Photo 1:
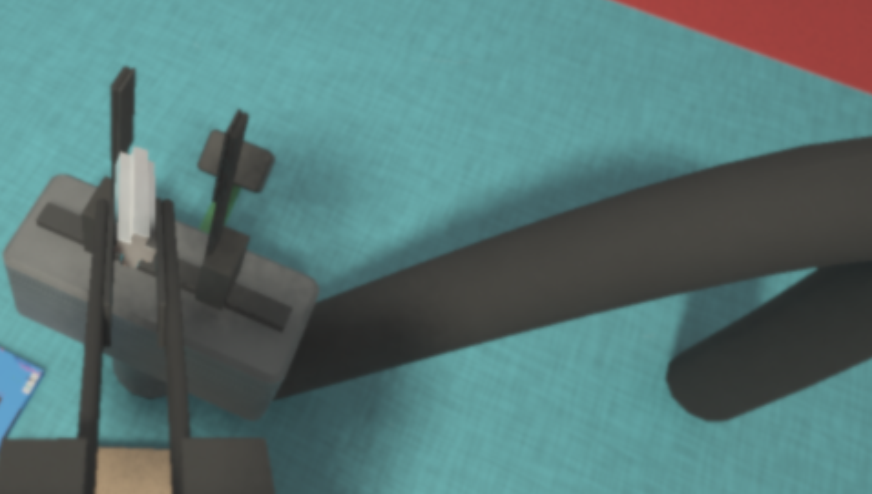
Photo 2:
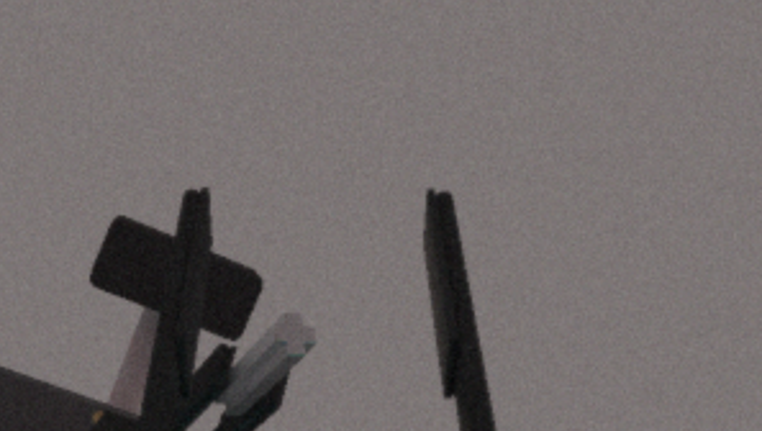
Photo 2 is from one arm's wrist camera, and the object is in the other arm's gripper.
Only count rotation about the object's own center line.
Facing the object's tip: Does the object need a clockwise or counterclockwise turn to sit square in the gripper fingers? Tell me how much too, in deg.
clockwise, 19°

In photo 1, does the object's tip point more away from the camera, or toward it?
away

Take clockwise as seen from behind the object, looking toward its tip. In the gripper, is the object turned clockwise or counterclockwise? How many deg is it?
clockwise, 19°

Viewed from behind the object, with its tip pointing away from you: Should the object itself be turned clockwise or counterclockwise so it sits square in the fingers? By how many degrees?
counterclockwise, 19°

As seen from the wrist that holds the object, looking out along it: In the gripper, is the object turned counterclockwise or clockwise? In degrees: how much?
clockwise, 19°
